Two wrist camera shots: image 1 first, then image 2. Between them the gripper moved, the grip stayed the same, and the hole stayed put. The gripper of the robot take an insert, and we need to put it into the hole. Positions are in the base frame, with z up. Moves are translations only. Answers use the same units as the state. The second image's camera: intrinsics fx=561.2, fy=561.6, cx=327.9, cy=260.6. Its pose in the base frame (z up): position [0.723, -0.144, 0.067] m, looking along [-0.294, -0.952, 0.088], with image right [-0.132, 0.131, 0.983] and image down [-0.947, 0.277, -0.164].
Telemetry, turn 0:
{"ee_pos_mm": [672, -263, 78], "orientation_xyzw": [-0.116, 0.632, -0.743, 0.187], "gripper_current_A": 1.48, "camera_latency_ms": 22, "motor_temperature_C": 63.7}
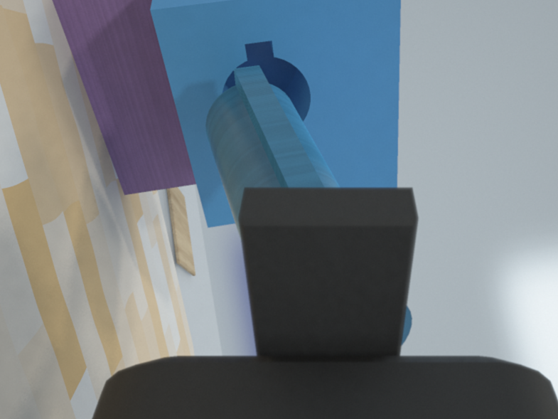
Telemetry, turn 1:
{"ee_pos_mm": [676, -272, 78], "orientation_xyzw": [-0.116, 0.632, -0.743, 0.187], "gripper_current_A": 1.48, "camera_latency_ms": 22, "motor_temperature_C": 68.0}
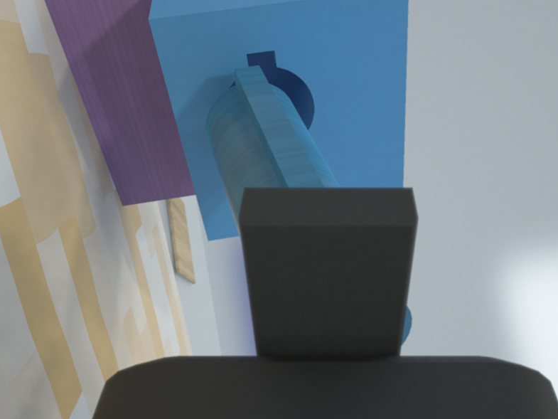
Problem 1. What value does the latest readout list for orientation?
[-0.116, 0.632, -0.743, 0.187]
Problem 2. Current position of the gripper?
[676, -272, 78]
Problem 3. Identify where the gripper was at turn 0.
[672, -263, 78]
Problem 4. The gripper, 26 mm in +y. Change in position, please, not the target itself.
[0, 26, 0]
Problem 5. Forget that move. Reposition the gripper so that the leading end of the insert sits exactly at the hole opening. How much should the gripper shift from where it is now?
[3, -9, 7]
